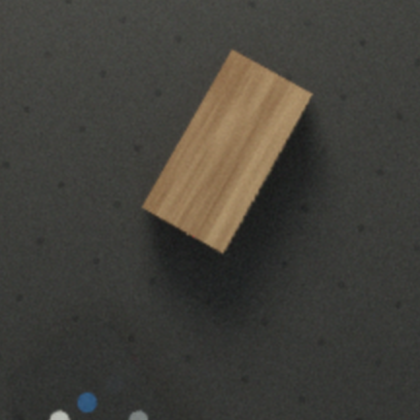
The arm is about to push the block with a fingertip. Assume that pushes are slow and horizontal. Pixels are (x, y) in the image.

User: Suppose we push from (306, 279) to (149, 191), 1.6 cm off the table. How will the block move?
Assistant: It slides, and turns clockwise by about 55° (seen from above).
